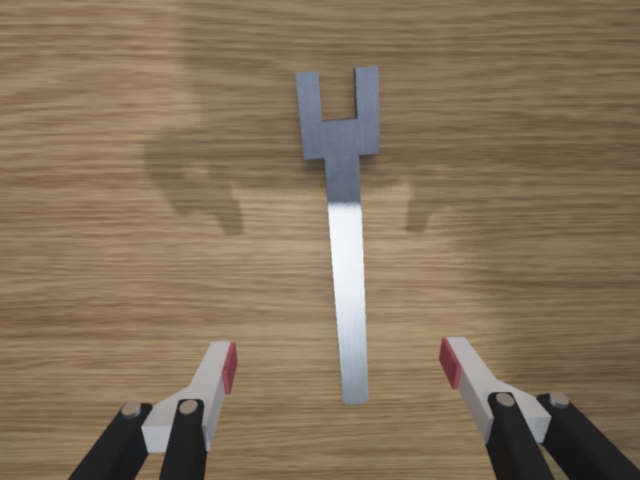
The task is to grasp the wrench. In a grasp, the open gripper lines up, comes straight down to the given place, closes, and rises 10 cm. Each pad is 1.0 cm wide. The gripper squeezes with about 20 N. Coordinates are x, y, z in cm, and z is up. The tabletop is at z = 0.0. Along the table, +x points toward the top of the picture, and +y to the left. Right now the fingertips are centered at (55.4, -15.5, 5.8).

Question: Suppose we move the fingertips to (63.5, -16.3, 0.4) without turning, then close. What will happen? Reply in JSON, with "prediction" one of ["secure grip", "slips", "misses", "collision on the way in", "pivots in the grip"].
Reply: {"prediction": "secure grip"}
